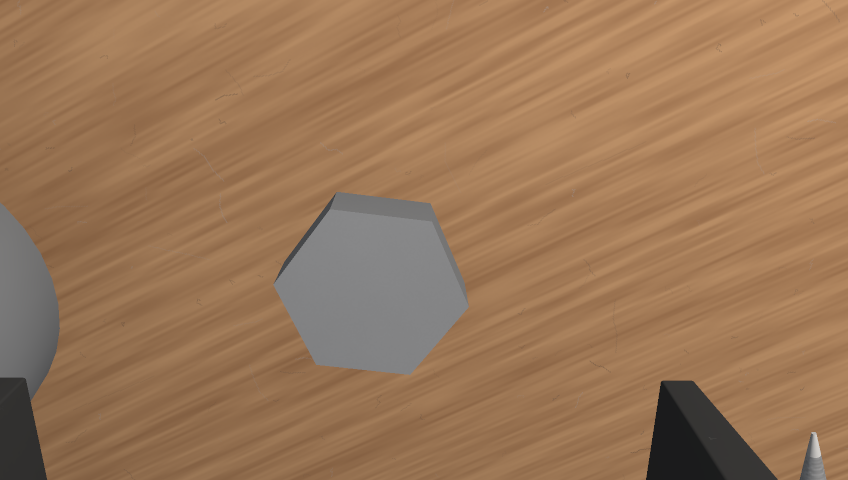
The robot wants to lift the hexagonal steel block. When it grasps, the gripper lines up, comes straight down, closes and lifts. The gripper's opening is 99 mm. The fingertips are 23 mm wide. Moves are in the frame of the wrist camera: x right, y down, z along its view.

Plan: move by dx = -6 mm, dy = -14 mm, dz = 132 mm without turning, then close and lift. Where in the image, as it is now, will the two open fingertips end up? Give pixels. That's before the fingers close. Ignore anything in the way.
(232, 290) and (509, 292)

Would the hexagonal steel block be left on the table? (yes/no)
no

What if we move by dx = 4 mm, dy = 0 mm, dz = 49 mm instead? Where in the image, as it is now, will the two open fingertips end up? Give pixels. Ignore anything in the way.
(173, 377) and (598, 379)

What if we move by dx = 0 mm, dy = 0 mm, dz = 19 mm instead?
(96, 409) and (618, 411)

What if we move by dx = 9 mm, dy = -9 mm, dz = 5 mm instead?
(107, 376) and (692, 379)
